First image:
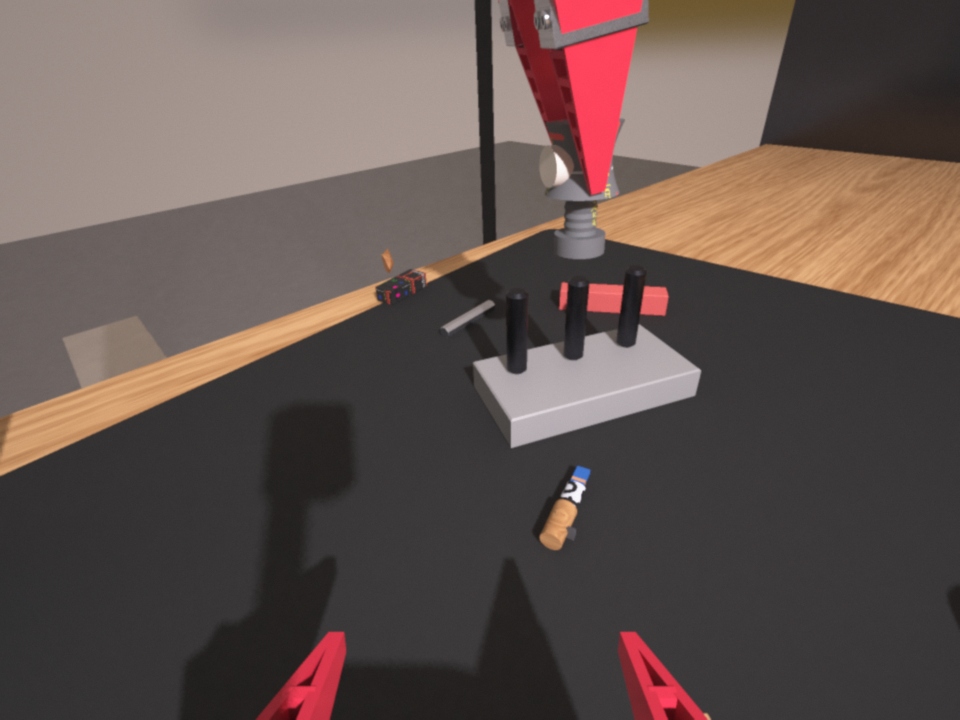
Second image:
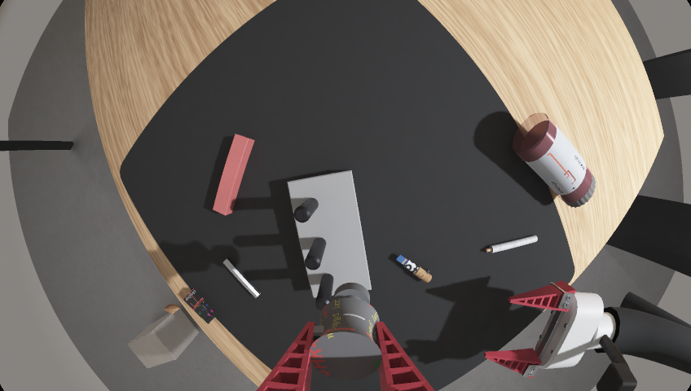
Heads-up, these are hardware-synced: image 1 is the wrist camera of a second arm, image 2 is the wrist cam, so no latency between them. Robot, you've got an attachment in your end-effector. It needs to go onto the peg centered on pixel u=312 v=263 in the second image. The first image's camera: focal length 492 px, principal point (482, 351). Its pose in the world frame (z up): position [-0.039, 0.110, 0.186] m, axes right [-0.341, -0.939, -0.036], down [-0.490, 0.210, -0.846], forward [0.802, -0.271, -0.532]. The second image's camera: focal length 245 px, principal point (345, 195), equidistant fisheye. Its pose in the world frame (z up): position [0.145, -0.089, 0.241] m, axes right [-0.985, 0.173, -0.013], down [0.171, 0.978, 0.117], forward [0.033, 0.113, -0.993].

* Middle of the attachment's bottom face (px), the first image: (578, 251)
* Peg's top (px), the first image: (578, 279)
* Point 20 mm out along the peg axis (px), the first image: (581, 244)
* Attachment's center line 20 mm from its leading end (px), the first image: (580, 209)
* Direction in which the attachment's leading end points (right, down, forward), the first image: [0.05, 0.88, 0.48]
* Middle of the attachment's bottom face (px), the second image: (351, 297)
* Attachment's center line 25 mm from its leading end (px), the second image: (349, 319)
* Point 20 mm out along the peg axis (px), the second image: (307, 275)
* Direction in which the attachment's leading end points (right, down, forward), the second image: [0.07, -0.12, 0.99]
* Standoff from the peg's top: 2.80 cm
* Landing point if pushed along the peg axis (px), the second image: (351, 279)
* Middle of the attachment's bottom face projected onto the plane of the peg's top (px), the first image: (575, 304)

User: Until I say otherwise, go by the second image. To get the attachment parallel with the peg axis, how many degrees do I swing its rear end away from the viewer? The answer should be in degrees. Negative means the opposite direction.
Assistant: -1

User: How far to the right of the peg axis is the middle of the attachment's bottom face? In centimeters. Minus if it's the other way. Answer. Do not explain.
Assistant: 3.08

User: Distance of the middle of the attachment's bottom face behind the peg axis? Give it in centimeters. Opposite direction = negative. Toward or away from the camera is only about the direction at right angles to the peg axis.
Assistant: 0.76

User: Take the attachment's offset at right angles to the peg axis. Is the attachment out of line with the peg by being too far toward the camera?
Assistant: No

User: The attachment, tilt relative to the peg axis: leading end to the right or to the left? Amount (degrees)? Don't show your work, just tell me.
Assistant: 3 deg right

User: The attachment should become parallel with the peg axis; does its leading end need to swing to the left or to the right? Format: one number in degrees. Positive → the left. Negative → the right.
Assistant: 3

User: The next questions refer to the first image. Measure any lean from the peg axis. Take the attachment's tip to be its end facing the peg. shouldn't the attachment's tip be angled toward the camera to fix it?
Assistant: no
